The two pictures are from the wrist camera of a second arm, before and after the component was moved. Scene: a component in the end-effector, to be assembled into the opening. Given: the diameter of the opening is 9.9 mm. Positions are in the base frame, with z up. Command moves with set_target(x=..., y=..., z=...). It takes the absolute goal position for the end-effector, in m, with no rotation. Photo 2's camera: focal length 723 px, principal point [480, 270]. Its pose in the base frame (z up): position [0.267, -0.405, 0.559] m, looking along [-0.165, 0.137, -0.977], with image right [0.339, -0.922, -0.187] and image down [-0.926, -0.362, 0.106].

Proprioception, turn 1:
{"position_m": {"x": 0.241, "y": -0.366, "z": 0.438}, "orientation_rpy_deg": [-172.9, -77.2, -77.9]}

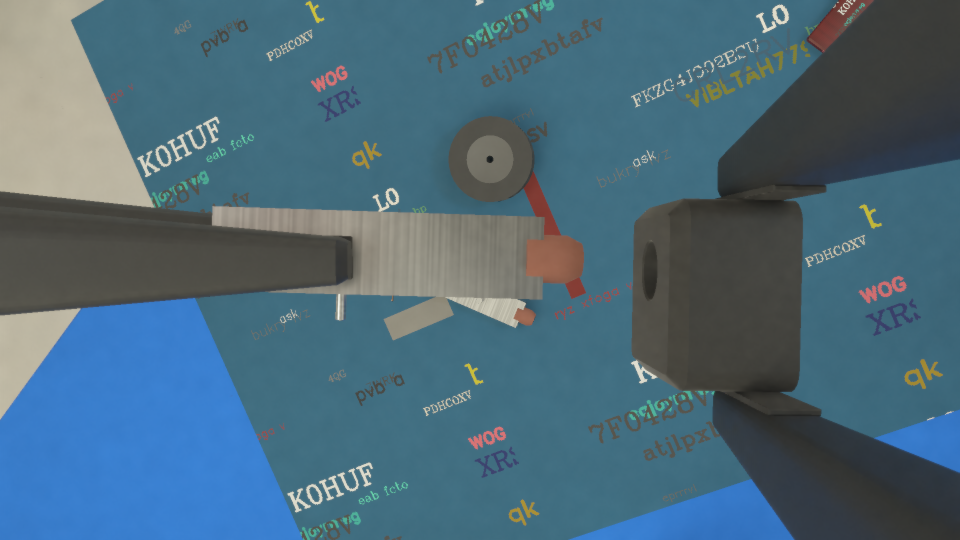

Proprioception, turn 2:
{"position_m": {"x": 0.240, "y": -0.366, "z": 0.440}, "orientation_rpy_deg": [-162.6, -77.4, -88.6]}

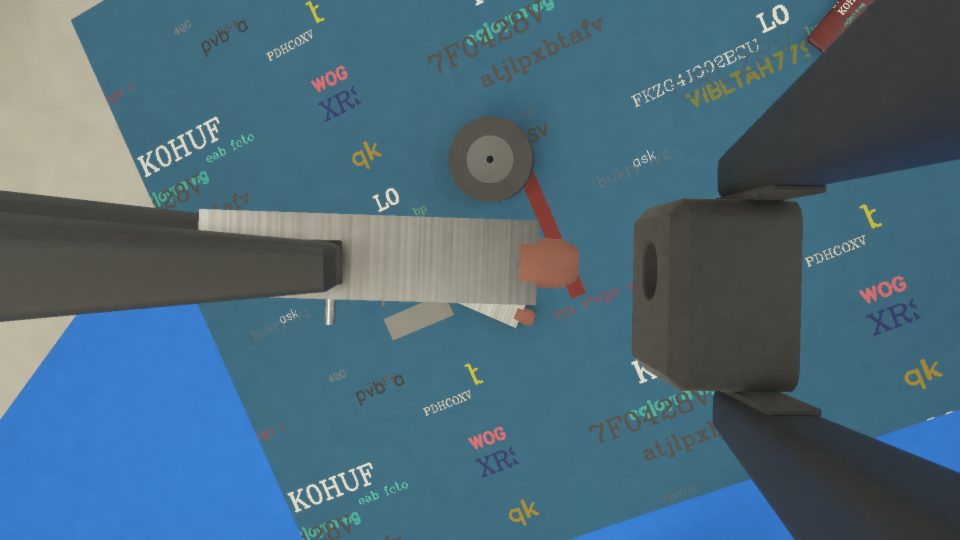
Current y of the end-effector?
-0.366 m

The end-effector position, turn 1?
{"x": 0.241, "y": -0.366, "z": 0.438}

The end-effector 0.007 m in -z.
set_target(x=0.240, y=-0.366, z=0.433)

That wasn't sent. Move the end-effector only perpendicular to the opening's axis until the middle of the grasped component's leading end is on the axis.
set_target(x=0.240, y=-0.367, z=0.444)
